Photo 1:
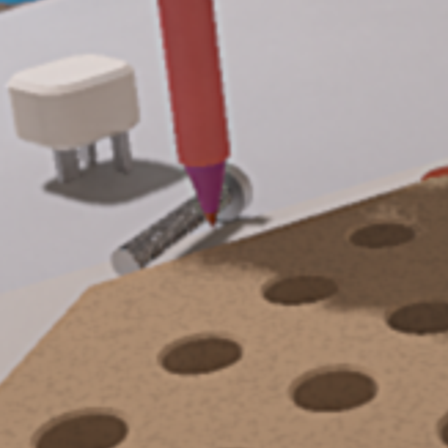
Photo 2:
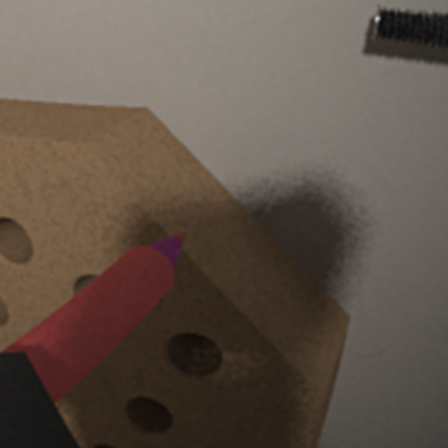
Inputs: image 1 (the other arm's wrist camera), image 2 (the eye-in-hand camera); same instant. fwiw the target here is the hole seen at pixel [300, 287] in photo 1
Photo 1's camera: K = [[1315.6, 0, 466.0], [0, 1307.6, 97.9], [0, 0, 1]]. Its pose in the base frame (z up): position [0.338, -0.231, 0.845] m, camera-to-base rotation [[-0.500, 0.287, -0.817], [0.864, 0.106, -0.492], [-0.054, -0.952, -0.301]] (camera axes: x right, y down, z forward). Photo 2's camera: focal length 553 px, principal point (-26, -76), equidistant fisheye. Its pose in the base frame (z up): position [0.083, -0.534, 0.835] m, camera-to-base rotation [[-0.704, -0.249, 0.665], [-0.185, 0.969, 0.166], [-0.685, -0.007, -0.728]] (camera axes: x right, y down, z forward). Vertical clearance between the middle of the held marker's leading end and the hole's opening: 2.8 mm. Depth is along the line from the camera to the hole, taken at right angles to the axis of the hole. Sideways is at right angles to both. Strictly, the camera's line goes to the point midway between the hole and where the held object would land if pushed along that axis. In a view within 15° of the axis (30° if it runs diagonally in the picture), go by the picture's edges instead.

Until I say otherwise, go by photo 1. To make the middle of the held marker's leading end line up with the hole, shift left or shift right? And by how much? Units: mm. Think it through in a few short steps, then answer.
Leading end at (213, 227), hole at (300, 287)
Gap along the axis ≈ 2.8 mm
Pushed straight in, it lands at (214, 236)
Its miss has a component of 79.9 px left
Scale that way ≈ 4.13 px/mm
Offset = 79.9 / 4.13 = 19.3 mm
Answer: 19.3 mm right
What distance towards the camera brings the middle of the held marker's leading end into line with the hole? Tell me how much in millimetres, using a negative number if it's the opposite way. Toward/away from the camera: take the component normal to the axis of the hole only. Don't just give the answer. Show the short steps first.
Photo 1: leading end at (213, 227), hole at (300, 287)
Photo 2: leading end at (183, 233), hole at (95, 300)
Let g be the gap along the axis, d the offset away from photo 1's camera, and s the offset to the right in photo 1
s ≈ -19.4 mm
In photo 1 it looks 18.0 mm out along the axis: 0.91 g + 0.42 d + 0.01 s = 18.0
In photo 2 it looks -26.8 mm out along the axis: 0.72 g - 0.58 d + 0.37 s = -26.8
Solving: g = 2.8 mm, d = 37.3 mm
Answer: 37.3
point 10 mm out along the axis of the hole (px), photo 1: (296, 248)
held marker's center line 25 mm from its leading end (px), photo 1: (202, 136)
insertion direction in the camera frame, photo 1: [0.05, 0.95, 0.30]
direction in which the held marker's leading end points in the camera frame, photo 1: [0.05, 0.95, 0.31]
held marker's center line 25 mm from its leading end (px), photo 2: (135, 283)
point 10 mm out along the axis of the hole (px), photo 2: (76, 316)
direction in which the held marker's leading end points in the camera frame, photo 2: [0.69, 0.00, 0.72]
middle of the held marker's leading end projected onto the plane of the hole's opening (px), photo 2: (187, 229)
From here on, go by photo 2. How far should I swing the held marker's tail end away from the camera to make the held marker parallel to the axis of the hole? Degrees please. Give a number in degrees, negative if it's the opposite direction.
-1
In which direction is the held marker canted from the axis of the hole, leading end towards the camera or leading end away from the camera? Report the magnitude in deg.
1° towards
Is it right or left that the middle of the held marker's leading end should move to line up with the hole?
left
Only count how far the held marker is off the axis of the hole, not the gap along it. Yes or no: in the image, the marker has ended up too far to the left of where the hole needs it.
No
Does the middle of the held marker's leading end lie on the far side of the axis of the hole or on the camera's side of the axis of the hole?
camera's side
